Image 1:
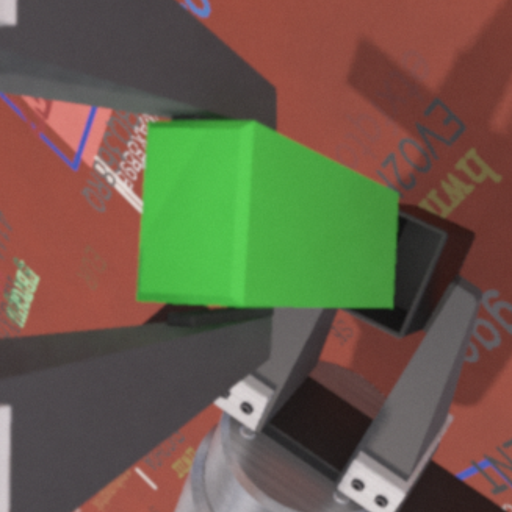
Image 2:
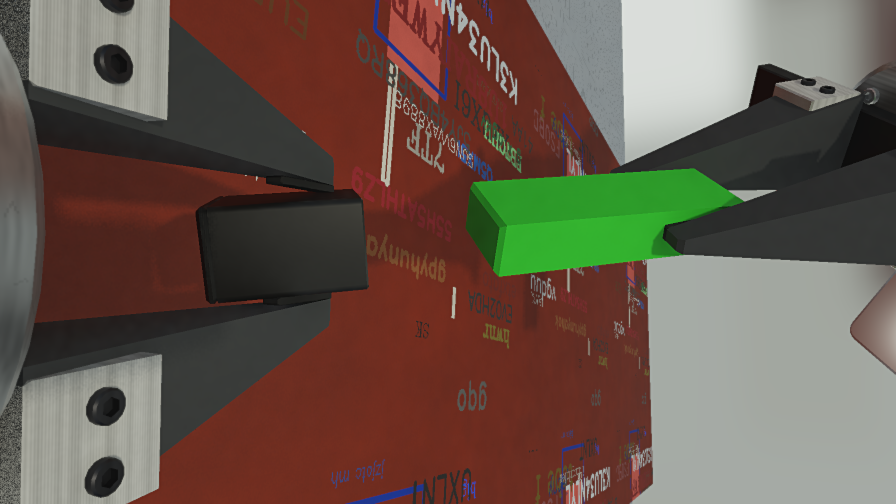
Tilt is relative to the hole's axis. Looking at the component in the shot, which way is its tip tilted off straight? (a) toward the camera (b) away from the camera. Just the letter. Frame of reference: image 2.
a
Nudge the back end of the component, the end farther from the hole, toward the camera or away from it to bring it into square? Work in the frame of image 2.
Toward the camera
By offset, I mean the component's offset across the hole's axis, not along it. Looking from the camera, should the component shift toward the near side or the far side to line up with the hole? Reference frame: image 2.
Near side
